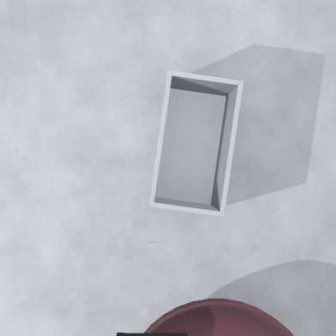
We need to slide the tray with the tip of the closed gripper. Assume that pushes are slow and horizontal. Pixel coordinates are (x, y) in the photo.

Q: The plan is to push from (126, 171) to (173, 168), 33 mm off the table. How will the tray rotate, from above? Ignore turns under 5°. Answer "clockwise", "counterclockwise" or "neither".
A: counterclockwise
